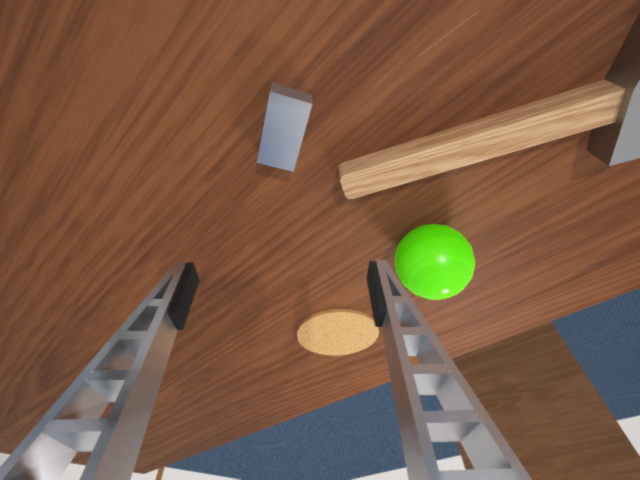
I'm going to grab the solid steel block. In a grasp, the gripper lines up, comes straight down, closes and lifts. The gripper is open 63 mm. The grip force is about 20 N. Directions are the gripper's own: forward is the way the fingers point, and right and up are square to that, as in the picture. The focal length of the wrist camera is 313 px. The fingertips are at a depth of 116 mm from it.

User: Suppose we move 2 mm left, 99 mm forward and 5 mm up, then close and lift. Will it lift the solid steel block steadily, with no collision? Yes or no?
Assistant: Yes

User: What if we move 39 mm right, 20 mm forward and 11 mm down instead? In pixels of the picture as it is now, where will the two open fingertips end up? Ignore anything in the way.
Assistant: (304, 252) and (444, 251)

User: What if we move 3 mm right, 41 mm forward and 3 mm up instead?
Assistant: (225, 198) and (362, 198)
